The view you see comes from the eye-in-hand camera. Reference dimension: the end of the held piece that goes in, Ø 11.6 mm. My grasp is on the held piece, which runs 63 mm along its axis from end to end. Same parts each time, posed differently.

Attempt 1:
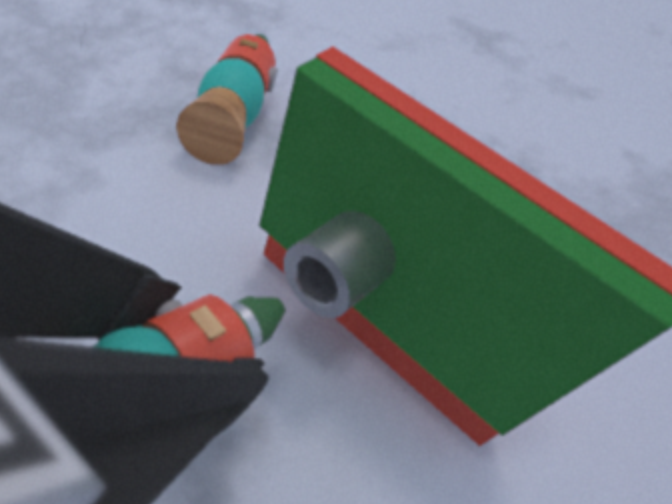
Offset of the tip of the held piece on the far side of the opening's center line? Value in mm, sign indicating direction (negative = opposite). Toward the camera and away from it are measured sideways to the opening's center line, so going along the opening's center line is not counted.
+2.0
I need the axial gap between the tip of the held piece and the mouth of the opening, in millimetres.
10.8 mm

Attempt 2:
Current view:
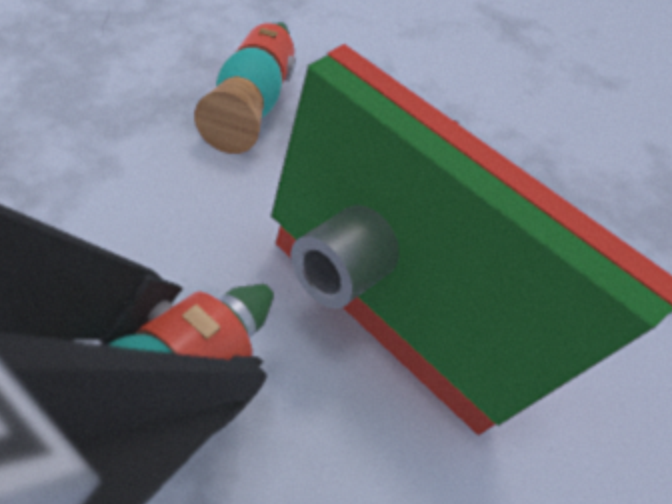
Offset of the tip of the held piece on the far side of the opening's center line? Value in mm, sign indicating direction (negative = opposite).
-2.2
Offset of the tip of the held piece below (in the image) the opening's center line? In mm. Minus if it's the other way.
-3.7
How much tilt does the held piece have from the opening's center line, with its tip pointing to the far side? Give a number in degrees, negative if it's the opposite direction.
+3
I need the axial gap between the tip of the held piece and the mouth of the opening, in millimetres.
16.3 mm

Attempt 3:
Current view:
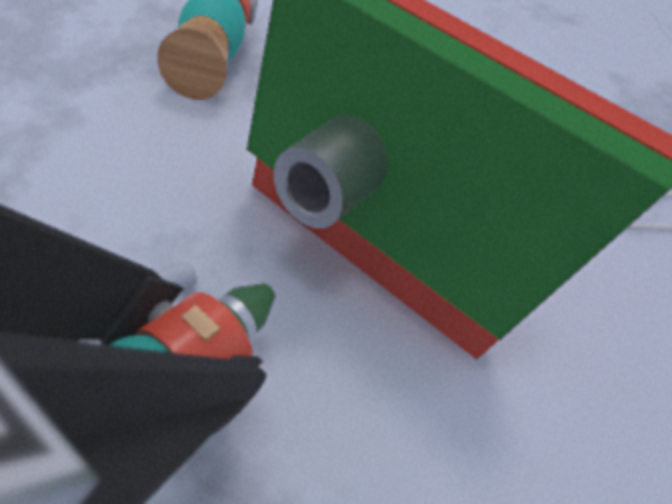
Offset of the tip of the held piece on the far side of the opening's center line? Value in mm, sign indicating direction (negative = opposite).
+7.2
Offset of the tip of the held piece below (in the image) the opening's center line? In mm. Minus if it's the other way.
+13.5
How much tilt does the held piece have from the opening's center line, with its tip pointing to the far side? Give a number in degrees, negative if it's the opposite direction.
-1
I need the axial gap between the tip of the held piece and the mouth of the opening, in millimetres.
20.6 mm

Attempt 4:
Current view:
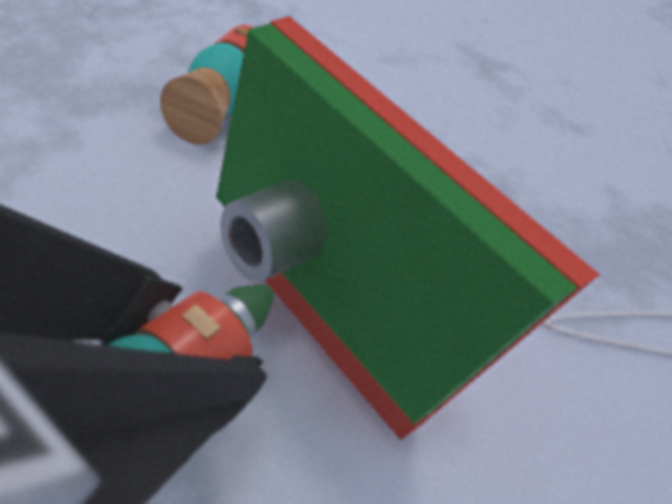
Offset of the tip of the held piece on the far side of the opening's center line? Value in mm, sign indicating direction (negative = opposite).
-3.7
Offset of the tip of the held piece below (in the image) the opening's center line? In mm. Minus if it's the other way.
+12.8
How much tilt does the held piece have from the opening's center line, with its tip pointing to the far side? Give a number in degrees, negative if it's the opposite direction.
+2
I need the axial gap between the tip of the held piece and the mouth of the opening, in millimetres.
1.9 mm

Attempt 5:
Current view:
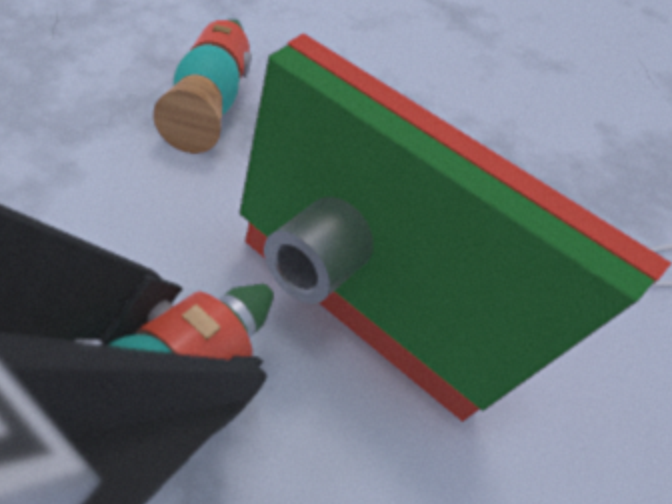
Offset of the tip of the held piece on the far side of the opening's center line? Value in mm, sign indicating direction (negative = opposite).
0.0
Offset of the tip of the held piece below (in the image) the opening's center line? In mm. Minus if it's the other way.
0.0
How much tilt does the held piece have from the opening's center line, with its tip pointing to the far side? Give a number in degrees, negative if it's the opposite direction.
0
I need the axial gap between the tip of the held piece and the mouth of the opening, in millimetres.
10.2 mm

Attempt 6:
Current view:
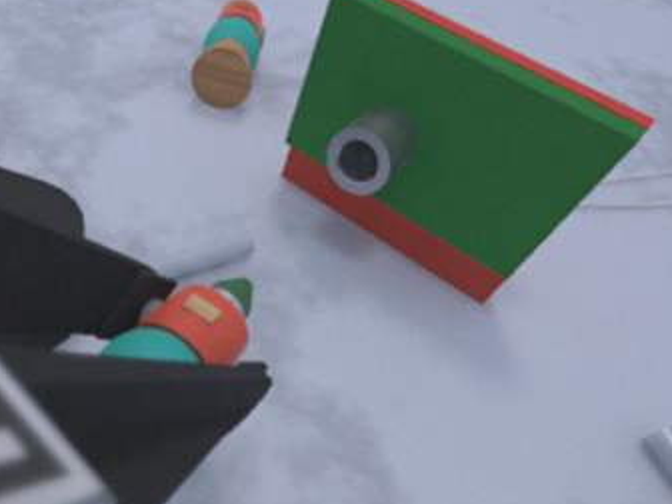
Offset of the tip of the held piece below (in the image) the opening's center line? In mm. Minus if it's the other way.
+5.3
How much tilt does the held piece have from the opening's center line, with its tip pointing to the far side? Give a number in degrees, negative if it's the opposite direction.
+5
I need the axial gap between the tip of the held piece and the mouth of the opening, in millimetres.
59.9 mm

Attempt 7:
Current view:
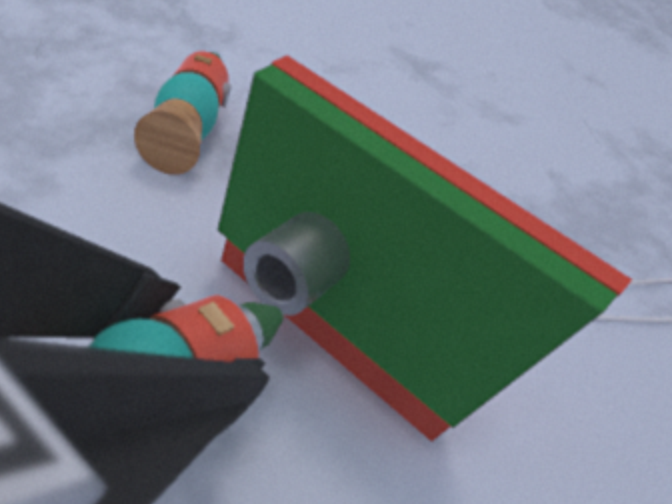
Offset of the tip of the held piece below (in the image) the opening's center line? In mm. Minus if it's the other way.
+7.2
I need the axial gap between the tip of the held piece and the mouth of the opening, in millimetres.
5.3 mm
